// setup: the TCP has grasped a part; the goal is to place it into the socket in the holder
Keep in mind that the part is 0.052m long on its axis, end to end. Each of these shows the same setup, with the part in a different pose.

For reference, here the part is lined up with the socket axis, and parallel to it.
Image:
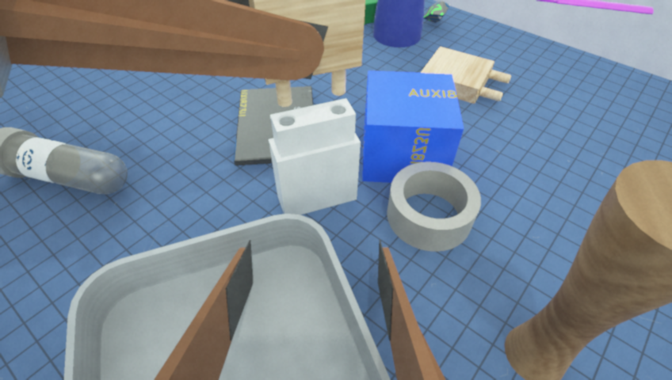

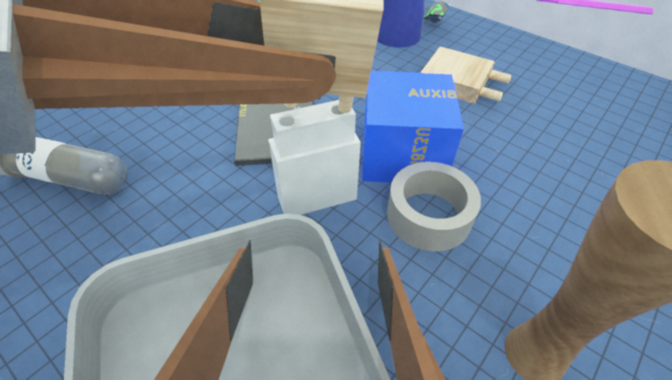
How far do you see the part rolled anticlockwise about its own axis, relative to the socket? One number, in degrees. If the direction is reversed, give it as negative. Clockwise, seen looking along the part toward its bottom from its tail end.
-23.2
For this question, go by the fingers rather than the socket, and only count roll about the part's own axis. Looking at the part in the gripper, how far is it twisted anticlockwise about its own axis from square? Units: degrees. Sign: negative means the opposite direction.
-23.2
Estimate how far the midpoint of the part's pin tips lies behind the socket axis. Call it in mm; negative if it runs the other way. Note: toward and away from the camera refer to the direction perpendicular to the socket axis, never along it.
1
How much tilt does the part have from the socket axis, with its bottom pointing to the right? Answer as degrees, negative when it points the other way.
-3.1
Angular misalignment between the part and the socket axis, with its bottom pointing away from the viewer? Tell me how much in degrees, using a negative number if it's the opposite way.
12.5
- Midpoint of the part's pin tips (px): [317, 106]
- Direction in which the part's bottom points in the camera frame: [-0.07, 0.48, 0.87]
